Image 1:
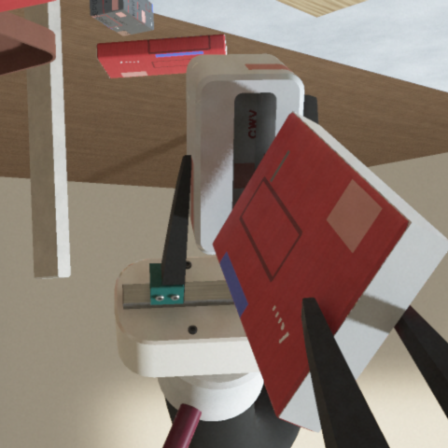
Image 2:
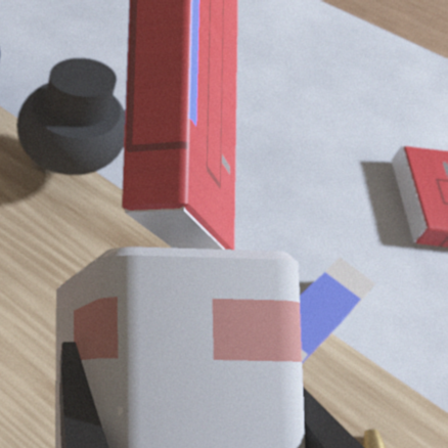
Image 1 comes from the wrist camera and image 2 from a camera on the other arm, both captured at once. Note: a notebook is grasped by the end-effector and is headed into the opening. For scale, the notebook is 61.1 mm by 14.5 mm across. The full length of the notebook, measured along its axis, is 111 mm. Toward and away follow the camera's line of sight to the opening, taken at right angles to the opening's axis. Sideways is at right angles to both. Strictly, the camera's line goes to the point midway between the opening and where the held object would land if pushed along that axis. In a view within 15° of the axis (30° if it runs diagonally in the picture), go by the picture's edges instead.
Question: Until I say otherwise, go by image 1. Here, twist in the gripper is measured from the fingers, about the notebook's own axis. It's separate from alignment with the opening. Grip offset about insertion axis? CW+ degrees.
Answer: +29°
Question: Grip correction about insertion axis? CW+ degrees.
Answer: -29°
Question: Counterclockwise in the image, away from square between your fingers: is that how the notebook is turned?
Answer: No
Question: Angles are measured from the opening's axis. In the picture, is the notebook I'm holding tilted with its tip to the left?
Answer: Yes
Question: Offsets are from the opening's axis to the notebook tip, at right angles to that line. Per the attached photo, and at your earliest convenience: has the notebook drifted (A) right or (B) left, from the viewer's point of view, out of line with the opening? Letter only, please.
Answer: A
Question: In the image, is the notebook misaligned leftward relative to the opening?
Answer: No
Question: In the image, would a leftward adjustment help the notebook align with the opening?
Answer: Yes
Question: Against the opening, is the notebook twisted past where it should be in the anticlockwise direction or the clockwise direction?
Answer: clockwise
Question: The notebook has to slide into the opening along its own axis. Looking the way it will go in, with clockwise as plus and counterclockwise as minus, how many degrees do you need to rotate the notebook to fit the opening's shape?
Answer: -29°
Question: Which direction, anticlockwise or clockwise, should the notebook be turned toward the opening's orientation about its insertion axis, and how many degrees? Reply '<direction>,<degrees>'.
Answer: anticlockwise,29
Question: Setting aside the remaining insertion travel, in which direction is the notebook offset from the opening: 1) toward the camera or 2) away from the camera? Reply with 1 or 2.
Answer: 2
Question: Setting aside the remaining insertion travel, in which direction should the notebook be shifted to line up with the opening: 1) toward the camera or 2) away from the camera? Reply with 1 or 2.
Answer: 1
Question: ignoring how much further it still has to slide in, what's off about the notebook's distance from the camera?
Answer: it's too far
